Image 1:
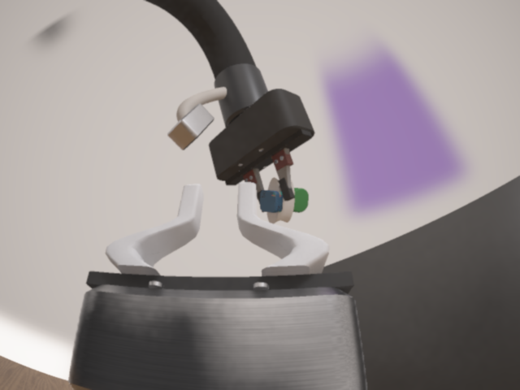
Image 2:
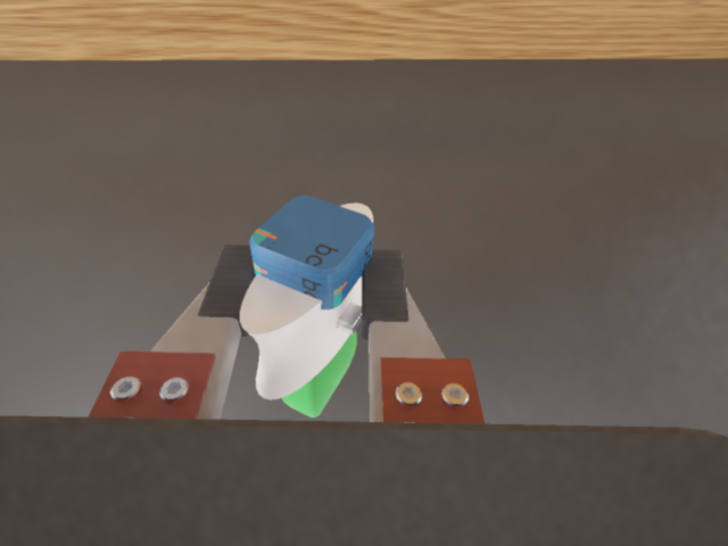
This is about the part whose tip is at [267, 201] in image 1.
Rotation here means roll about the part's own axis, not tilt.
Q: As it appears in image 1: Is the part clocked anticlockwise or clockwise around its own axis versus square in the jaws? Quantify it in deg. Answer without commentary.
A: Clockwise, 27 degrees
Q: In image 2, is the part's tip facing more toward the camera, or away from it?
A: Toward
